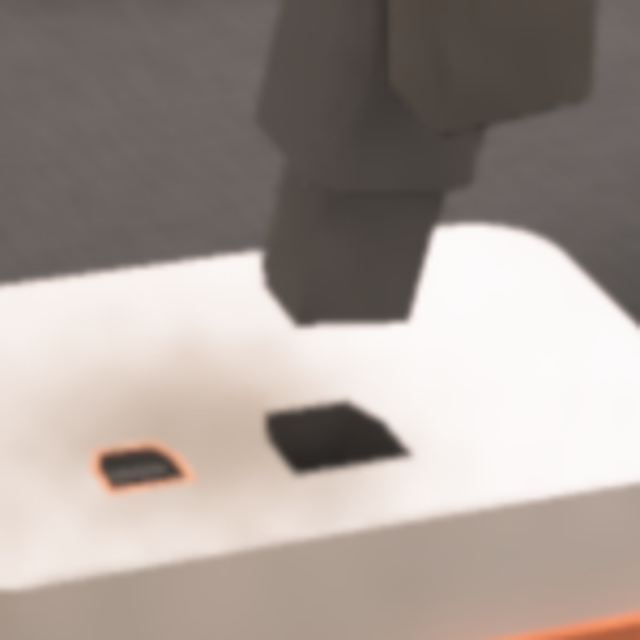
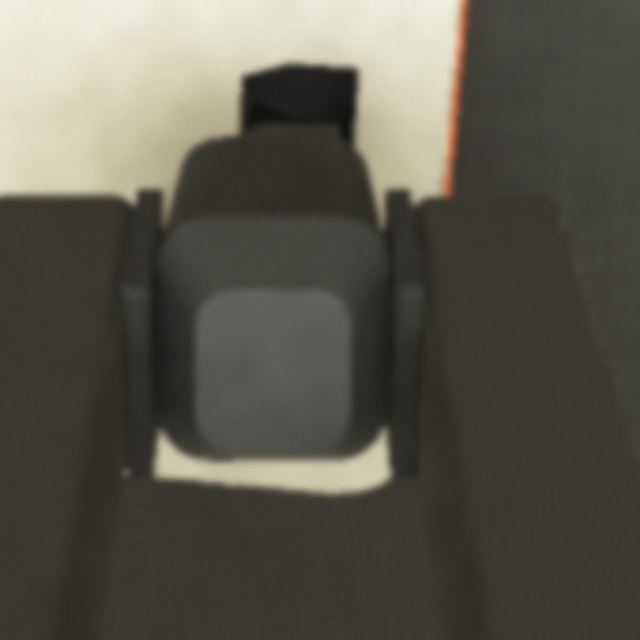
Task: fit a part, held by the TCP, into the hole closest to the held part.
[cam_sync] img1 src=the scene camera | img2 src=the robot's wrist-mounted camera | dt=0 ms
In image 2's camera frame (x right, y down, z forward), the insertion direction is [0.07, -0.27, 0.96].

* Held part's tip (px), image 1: x=325, y=293
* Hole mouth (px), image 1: x=330, y=435
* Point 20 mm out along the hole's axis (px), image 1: x=339, y=274
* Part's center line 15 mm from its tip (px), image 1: x=356, y=171
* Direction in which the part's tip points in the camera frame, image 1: [-0.26, 0.80, 0.54]
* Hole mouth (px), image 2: x=297, y=118
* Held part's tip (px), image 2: x=274, y=186
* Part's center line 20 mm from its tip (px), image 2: x=273, y=246
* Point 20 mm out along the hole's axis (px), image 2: x=282, y=189
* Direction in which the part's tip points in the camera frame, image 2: [-0.02, -0.13, 0.99]
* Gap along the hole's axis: 0.0173 m
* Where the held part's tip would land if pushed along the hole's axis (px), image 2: x=287, y=125
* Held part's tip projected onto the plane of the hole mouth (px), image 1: x=318, y=432

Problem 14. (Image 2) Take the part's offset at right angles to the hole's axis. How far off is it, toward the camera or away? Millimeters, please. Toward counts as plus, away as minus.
-1.2 mm

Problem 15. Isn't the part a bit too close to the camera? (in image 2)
No

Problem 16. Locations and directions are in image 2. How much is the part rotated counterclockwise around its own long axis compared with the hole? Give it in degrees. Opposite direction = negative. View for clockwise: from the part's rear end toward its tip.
3

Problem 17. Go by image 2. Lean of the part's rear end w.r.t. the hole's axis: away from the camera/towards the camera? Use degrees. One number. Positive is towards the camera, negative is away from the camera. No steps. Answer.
9

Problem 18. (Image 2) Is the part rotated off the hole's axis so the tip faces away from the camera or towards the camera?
Away

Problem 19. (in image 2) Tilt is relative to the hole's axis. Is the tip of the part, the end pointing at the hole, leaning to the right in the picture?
No

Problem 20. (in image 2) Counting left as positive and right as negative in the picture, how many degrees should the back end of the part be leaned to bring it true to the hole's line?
4°

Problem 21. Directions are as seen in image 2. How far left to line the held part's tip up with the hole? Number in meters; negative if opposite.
-0.0010

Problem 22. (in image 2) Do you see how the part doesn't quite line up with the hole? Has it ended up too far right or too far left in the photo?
It's ended up too far left.

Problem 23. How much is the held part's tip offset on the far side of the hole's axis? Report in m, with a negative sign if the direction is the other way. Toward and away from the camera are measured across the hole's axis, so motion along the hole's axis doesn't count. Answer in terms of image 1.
0.0006
